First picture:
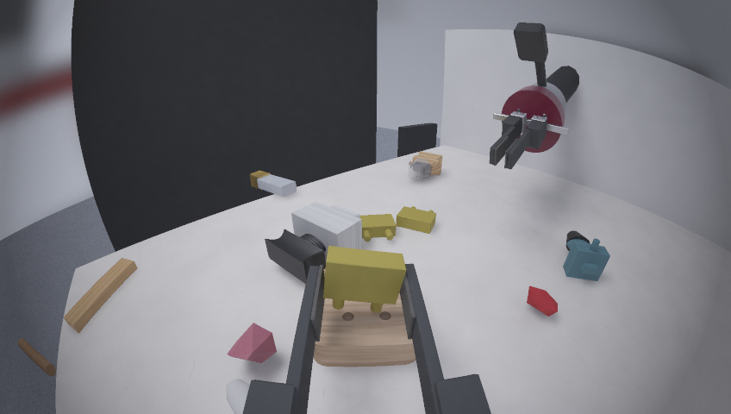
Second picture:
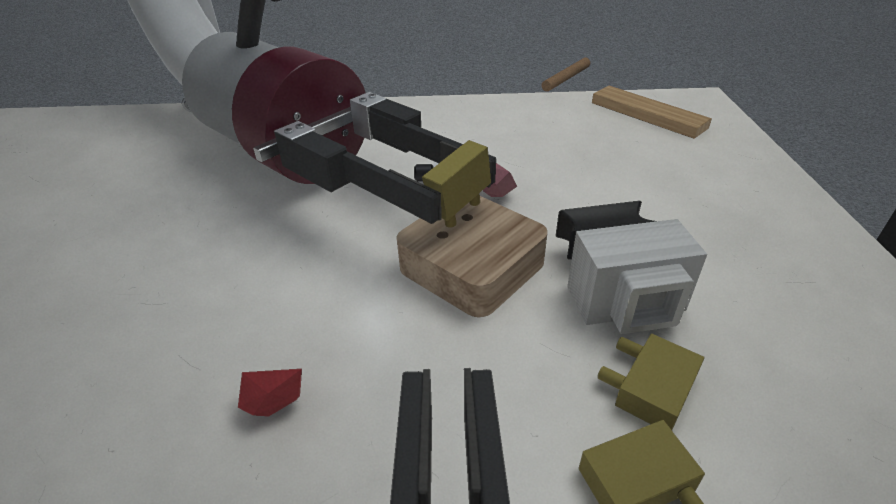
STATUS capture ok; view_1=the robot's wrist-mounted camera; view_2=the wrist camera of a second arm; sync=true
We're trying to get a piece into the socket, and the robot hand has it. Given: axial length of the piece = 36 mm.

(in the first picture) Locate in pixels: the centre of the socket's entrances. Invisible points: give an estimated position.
(366, 316)
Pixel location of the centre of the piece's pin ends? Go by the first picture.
(356, 307)
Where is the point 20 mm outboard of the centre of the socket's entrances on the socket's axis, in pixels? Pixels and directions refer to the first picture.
(366, 291)
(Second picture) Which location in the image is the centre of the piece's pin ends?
(463, 213)
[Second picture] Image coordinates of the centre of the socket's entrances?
(455, 226)
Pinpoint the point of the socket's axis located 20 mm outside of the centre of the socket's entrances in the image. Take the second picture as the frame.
(454, 196)
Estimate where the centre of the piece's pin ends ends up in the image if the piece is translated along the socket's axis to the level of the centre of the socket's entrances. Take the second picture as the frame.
(463, 222)
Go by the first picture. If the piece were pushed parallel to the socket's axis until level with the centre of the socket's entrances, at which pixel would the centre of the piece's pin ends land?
(357, 314)
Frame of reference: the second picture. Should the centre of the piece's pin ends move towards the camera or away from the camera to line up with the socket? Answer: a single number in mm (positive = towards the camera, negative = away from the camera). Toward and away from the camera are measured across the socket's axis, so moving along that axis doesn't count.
+3
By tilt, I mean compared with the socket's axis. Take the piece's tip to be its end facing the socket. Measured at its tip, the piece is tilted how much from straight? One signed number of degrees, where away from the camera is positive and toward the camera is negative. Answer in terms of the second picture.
+6°
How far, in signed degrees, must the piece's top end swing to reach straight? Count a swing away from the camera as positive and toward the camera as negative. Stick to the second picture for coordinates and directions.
+6°
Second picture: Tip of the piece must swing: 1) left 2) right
1
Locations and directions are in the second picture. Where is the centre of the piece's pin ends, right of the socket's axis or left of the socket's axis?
right
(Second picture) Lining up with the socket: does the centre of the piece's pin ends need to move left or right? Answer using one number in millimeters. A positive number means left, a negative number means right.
+5
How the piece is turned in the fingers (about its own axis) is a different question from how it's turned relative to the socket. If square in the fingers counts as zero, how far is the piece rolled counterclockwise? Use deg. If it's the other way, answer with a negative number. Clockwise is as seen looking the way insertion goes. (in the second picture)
0
